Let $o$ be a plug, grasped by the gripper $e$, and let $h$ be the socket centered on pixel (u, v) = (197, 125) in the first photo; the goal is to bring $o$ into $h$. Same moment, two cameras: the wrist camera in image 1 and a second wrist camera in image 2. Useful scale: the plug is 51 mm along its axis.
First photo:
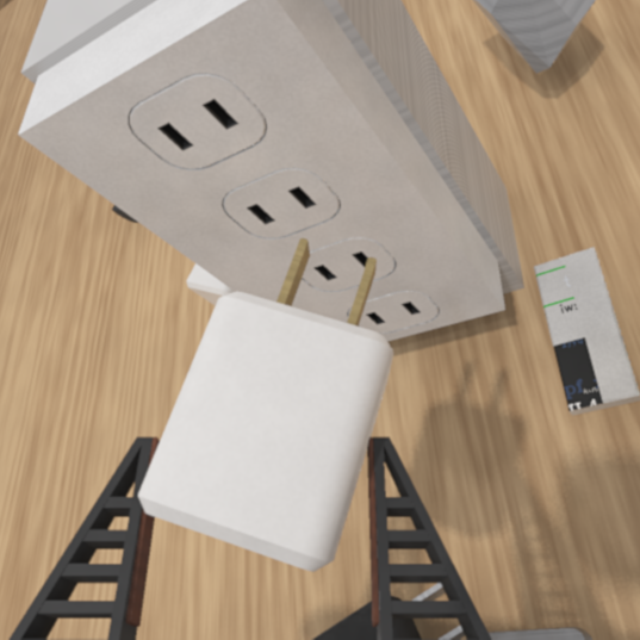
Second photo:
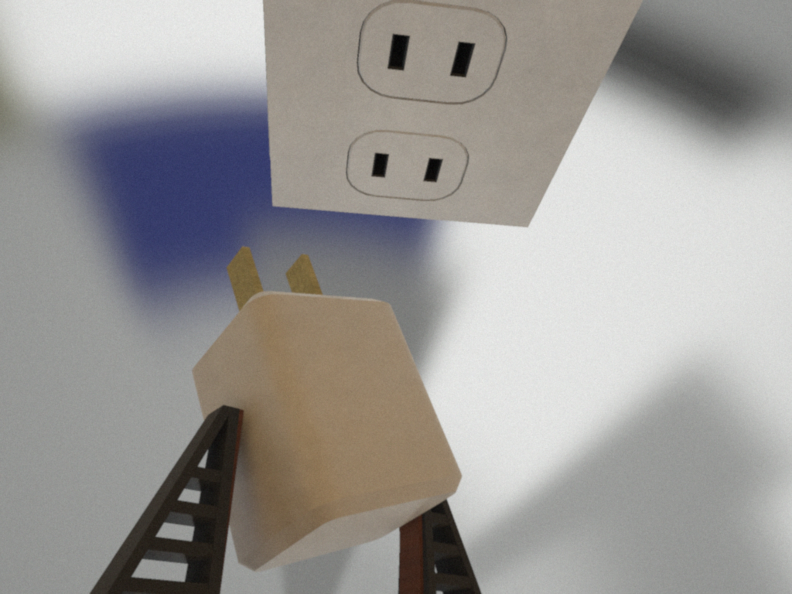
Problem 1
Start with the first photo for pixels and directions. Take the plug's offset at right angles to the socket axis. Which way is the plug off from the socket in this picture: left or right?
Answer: right
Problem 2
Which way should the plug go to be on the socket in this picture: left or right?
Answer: left
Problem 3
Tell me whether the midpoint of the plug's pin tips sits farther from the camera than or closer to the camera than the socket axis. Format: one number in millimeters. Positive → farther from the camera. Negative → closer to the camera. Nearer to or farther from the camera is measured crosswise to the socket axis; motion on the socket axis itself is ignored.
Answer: -9
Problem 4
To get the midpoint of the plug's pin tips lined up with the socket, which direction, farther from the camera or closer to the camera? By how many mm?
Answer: Farther, 9 mm
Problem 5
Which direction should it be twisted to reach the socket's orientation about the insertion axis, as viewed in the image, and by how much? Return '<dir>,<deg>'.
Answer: counterclockwise,31.0
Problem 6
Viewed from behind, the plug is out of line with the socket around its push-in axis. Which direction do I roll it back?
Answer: Counterclockwise
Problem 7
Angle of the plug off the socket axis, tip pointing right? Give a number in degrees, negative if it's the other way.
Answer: 16.3
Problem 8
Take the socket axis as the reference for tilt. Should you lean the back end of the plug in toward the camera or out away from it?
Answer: toward
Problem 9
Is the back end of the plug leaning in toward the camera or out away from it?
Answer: away
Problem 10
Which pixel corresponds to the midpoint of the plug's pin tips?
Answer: x=339, y=254
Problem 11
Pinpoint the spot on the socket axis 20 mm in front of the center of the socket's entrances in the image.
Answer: x=187, y=197
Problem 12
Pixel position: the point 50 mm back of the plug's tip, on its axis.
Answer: x=241, y=532
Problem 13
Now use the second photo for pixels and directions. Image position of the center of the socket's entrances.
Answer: x=406, y=167
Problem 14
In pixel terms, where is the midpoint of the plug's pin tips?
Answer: x=267, y=259
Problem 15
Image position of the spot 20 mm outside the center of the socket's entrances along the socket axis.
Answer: x=407, y=235
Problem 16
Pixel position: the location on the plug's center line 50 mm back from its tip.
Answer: x=354, y=521
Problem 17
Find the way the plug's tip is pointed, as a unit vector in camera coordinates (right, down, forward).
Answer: [-0.35, -0.82, 0.44]
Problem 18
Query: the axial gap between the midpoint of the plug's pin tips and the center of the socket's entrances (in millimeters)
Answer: 37 mm
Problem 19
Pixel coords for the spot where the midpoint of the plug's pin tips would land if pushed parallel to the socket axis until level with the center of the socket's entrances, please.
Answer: x=285, y=118
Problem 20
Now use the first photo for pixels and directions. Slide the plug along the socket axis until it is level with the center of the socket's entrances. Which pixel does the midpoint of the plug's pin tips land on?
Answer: x=337, y=110
